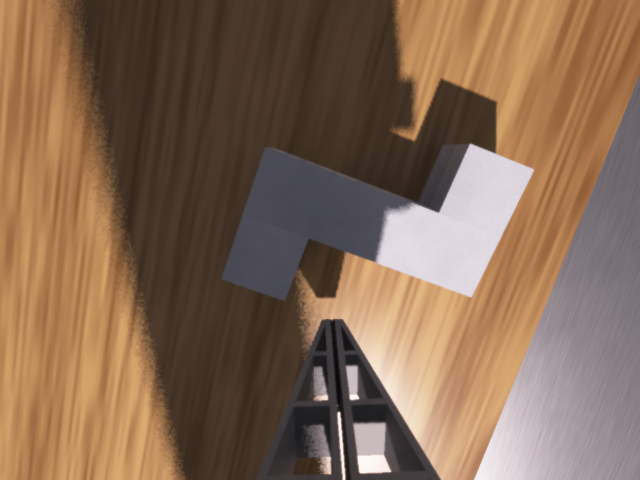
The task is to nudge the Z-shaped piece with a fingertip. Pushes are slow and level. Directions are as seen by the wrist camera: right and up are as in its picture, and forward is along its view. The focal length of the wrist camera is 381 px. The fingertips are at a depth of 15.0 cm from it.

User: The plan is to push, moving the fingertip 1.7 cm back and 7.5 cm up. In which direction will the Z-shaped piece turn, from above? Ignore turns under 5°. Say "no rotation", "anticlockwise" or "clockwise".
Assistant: clockwise
